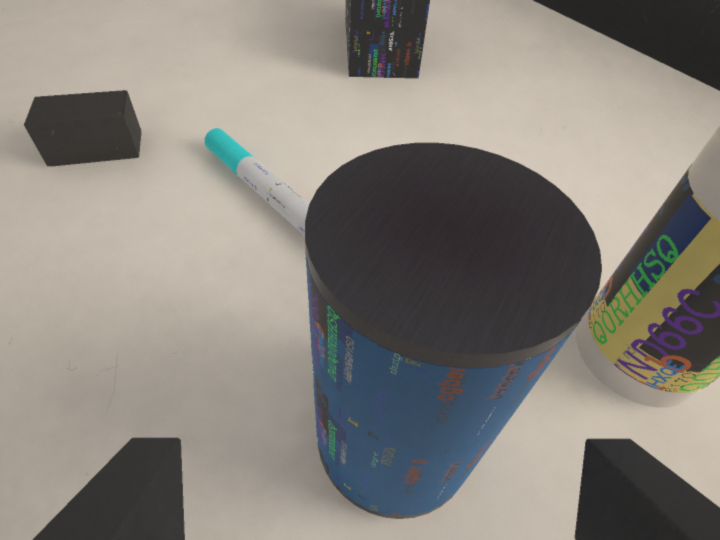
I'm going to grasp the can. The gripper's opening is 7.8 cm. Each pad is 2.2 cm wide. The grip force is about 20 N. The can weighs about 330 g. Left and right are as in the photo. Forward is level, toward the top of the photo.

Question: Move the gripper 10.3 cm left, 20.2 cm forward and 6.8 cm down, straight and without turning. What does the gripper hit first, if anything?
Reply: The can

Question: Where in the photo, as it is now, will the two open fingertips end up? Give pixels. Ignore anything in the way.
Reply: [118, 150] and [253, 154]

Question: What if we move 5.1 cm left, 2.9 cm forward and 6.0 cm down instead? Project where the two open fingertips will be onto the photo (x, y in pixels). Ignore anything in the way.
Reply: [90, 446] and [329, 446]

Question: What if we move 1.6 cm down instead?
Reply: [201, 513] and [550, 511]

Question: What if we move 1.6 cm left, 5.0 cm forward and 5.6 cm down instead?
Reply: [212, 383] and [431, 385]

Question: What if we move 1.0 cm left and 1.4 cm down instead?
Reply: [153, 509] and [512, 507]

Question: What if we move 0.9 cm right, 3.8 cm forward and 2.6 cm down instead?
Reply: [269, 377] and [534, 379]

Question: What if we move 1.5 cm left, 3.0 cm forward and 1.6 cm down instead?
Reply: [167, 385] and [464, 387]
